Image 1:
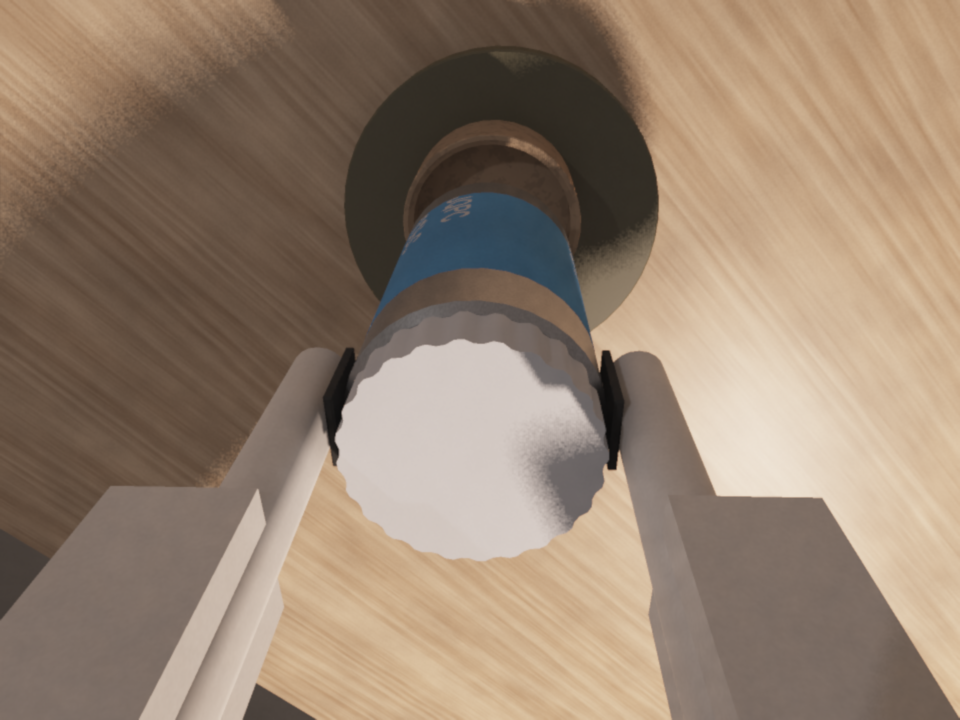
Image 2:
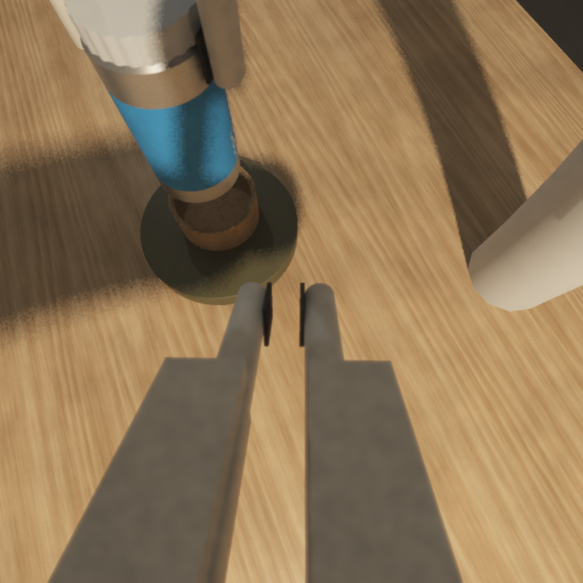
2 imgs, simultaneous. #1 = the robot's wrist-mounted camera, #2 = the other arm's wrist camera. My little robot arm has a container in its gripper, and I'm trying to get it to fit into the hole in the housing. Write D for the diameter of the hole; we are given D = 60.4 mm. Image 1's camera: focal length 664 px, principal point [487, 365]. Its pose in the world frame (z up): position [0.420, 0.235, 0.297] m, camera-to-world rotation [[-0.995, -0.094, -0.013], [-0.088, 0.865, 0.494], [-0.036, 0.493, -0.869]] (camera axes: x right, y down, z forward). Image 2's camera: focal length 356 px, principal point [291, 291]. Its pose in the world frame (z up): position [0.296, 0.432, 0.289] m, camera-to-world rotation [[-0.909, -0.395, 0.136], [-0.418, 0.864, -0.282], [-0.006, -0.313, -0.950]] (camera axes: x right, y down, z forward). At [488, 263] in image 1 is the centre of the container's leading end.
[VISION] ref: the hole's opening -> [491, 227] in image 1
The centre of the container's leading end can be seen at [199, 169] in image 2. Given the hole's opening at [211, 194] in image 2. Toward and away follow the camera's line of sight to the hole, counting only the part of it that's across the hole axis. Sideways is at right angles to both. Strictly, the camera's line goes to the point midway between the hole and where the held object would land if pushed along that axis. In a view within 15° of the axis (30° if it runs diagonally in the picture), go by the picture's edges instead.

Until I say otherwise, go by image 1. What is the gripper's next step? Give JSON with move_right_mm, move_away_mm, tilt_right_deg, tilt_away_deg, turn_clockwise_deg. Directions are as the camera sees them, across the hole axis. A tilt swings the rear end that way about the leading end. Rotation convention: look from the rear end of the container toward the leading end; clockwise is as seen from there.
{"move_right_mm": 0.0, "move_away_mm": -2.1, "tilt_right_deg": 0, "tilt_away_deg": 1, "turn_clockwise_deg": 0}

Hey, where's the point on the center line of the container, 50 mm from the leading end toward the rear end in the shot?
[482, 328]

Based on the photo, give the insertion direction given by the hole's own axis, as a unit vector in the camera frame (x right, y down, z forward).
[0.04, -0.49, 0.87]

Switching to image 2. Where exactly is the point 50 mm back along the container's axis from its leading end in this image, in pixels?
[177, 110]

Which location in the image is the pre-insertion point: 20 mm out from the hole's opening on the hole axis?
[205, 178]

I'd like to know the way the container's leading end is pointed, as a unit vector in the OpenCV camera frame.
[0.00, 0.32, 0.95]

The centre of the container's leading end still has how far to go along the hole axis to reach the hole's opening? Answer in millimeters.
34 mm

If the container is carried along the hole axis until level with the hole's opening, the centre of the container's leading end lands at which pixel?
[210, 196]

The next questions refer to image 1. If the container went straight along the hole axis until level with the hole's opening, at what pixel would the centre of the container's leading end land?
[491, 232]
